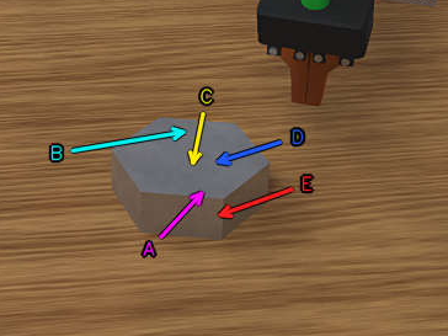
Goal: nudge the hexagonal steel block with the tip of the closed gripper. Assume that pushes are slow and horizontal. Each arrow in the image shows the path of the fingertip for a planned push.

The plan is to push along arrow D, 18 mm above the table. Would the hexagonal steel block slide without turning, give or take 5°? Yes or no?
Yes
